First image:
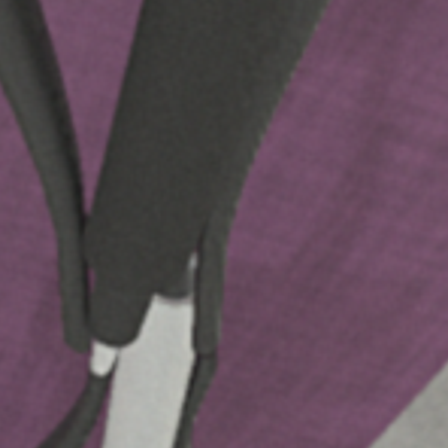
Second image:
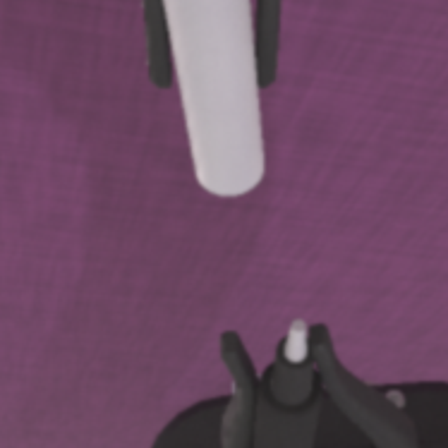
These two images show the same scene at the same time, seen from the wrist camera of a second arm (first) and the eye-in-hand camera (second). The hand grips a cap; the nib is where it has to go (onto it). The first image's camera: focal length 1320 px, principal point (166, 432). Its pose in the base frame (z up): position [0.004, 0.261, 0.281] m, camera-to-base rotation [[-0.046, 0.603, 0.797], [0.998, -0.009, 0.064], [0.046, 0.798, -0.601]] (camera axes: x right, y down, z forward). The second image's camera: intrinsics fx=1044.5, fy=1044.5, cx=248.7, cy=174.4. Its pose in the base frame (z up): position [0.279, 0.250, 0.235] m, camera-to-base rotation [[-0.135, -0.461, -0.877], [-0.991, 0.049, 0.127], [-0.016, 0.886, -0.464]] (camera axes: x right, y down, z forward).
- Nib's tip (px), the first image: (100, 366)
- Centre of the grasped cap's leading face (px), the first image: (171, 275)
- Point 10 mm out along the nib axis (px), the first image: (87, 408)
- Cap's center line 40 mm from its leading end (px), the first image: (140, 431)
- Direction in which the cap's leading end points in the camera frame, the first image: [0.12, -0.52, -0.84]
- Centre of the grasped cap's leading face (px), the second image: (230, 167)
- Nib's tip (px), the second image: (298, 325)
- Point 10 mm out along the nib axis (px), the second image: (302, 294)
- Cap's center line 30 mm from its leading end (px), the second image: (213, 46)
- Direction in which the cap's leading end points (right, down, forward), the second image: [0.06, 0.54, 0.84]
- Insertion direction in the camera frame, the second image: [-0.02, 0.58, 0.81]
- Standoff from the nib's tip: 11 mm
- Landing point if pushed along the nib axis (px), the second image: (229, 205)
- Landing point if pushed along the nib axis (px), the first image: (189, 225)
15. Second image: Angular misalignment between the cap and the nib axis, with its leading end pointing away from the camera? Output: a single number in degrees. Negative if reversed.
3
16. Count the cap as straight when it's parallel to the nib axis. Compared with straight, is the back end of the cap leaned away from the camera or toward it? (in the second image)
Toward the camera
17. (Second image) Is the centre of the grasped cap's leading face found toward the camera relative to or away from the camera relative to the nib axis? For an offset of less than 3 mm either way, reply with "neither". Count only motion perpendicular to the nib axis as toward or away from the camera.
Away
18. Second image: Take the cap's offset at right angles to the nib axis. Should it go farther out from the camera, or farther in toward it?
Farther in toward the camera, 22 mm.
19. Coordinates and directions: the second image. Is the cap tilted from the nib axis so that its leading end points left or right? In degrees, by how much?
Right, 5°
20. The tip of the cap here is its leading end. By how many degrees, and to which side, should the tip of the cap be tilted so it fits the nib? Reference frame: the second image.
5° to the left
